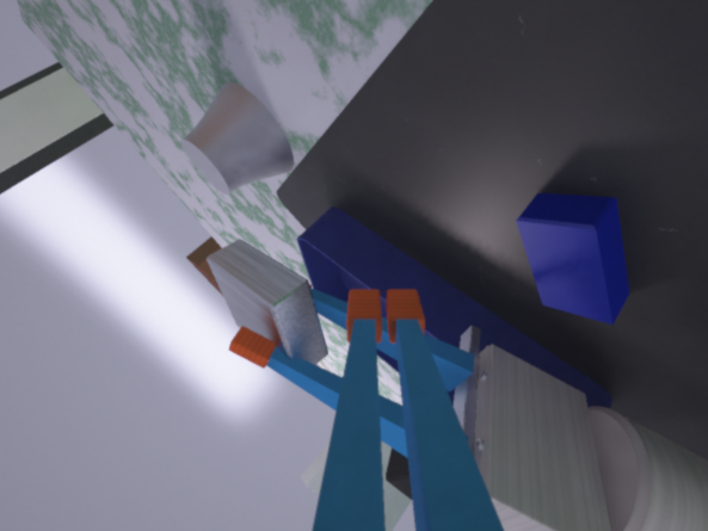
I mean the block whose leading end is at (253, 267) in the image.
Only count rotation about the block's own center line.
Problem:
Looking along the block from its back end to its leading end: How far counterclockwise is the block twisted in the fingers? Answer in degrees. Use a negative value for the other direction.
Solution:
28

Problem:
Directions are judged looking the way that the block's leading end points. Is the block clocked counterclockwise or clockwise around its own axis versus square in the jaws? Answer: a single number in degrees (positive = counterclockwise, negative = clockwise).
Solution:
28

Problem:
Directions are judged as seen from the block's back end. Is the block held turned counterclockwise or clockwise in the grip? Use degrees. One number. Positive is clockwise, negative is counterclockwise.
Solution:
-28

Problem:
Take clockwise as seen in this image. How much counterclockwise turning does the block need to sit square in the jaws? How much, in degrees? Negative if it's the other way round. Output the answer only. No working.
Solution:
28
